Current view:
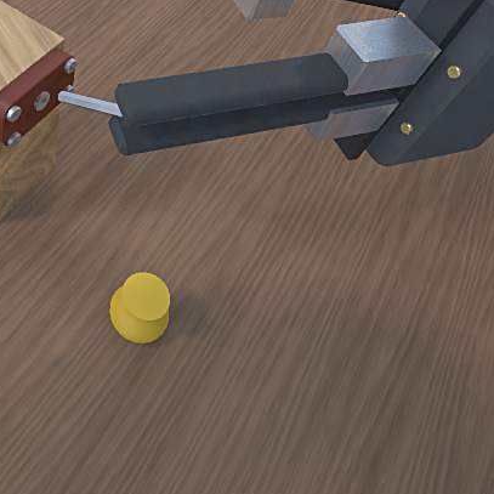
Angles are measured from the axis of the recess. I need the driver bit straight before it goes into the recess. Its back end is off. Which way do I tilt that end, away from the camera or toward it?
Away from the camera.
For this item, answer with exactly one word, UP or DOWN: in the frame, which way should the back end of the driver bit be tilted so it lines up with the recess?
DOWN
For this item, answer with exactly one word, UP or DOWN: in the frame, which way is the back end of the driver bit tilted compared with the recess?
UP
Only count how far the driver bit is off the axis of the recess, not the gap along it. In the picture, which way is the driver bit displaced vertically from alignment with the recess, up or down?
Up
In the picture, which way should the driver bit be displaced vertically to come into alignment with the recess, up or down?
Down
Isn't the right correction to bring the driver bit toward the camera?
No
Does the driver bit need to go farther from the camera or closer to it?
Farther from the camera, by 7.6 mm.
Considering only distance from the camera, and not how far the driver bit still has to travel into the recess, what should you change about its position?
Move it farther from the camera
